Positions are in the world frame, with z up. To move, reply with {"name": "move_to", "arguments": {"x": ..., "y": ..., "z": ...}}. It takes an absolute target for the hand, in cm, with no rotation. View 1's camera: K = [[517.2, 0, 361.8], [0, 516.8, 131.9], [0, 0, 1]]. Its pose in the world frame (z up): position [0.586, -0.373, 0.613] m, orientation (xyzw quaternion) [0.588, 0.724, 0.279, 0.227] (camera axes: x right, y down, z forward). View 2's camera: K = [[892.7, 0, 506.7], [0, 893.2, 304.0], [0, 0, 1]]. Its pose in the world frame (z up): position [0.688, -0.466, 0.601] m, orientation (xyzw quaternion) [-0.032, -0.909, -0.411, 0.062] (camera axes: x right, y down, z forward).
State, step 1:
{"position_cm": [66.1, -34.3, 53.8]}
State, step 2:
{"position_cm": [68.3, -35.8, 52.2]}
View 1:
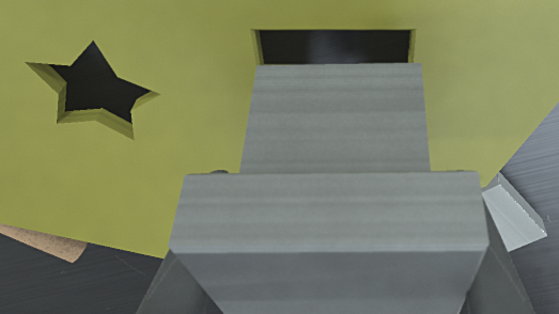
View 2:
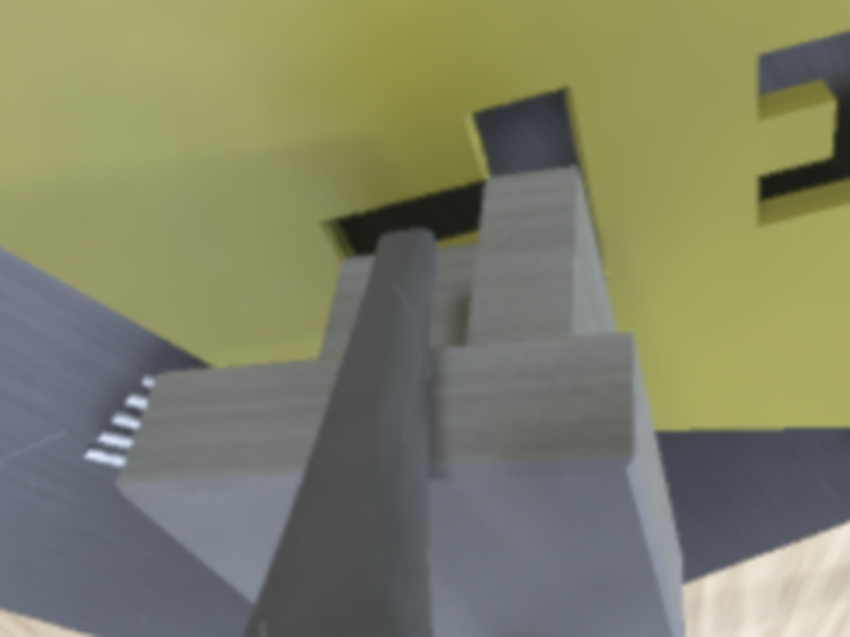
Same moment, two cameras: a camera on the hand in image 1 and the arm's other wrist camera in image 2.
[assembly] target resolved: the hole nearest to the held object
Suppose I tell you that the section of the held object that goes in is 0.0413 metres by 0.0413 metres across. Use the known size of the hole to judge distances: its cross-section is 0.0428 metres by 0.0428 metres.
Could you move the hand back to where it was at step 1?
{"name": "move_to", "arguments": {"x": 66.1, "y": -34.3, "z": 53.8}}
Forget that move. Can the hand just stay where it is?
{"name": "move_to", "arguments": {"x": 68.3, "y": -35.8, "z": 52.2}}
